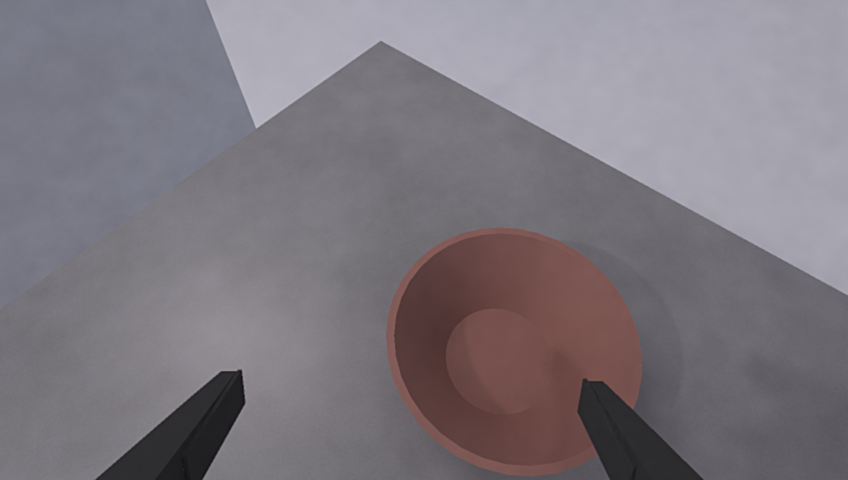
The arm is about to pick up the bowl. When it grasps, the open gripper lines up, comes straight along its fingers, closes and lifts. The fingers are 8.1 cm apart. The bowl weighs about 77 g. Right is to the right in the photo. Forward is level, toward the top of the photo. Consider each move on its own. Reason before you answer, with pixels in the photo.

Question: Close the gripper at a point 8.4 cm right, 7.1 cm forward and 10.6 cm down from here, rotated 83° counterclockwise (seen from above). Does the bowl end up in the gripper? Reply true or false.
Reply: Open fingertips: [573, 378] and [570, 237]
Their height above the table: 1.0 cm
Way in: a finger hits the bowl at [598, 374].
Answer: false

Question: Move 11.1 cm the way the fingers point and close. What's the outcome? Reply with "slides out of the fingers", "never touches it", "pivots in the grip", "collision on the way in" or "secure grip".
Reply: Open fingertips: [331, 239] and [502, 244]
Their height above the table: 4.4 cm
Way in: clear.
Between the pads: nothing. They close 0.1 cm to the side of it.
Answer: never touches it
